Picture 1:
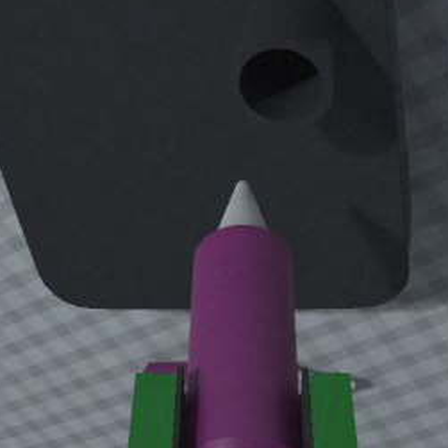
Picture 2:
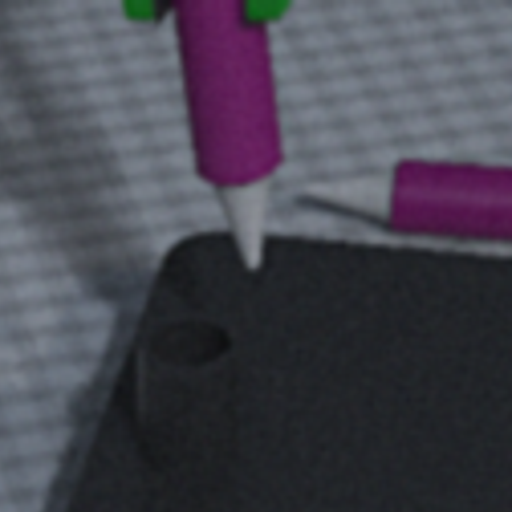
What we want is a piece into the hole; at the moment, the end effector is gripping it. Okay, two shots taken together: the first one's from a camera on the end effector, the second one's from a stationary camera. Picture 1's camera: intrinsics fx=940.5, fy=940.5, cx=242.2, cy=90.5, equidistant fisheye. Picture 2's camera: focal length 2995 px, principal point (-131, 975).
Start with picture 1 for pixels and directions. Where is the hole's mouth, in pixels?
(280, 85)
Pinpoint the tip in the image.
(242, 185)
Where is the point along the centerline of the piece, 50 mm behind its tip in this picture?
(242, 436)
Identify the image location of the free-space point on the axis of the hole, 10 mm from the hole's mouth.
(272, 120)
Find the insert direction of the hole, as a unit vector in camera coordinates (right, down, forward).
[0.16, -0.51, 0.84]
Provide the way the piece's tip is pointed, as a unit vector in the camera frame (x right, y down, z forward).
[0.00, -0.53, 0.85]
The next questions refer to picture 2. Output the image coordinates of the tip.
(252, 265)
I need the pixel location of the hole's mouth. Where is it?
(189, 342)
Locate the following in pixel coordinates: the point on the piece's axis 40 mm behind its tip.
(222, 34)
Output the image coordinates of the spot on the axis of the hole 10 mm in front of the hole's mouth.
(190, 289)
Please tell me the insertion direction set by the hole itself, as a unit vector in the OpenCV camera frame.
[0.06, 0.70, 0.71]
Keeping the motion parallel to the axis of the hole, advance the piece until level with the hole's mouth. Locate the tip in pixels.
(251, 299)
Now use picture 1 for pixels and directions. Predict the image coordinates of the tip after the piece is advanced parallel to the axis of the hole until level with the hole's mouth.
(248, 162)
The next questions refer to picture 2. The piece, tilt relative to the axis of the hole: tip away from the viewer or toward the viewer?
toward
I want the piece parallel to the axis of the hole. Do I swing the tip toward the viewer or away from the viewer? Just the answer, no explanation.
away
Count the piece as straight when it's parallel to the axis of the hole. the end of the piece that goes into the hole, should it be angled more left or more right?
left
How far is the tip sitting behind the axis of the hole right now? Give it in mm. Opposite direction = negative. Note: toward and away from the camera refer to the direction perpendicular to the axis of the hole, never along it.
12.8
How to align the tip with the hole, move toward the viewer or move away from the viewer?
toward
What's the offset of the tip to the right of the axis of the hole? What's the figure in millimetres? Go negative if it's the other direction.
9.9
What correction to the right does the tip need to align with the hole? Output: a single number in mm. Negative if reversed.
-9.9
